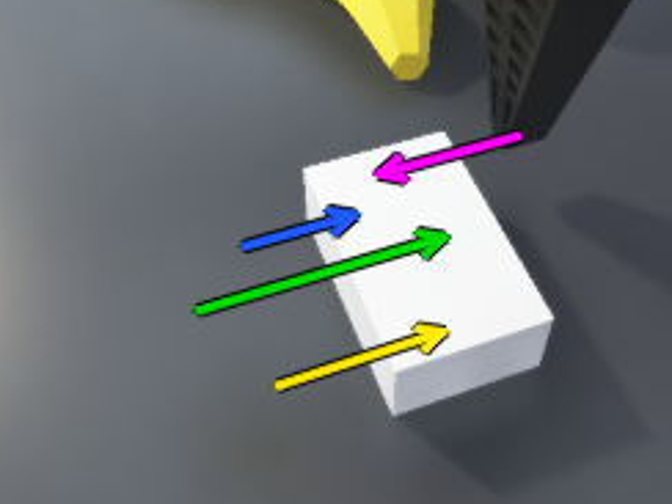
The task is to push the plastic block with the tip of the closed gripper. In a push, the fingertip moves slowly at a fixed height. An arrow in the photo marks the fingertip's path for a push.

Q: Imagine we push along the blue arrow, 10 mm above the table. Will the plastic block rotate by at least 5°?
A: Yes
